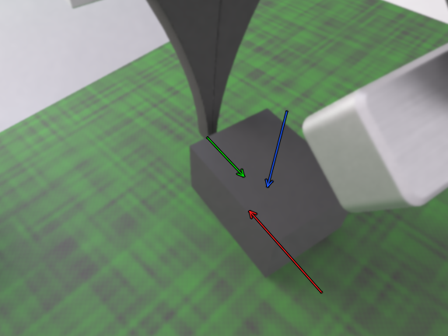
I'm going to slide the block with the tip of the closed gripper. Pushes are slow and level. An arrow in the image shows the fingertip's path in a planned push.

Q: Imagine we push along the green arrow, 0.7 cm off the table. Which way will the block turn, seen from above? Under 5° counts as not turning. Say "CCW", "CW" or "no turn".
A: no turn
